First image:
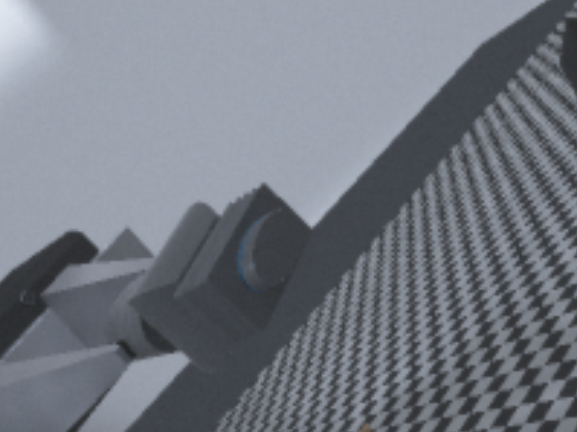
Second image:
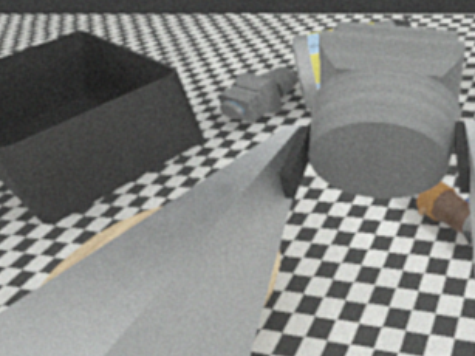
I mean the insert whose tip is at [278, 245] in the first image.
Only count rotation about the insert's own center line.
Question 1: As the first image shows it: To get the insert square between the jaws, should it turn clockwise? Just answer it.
yes
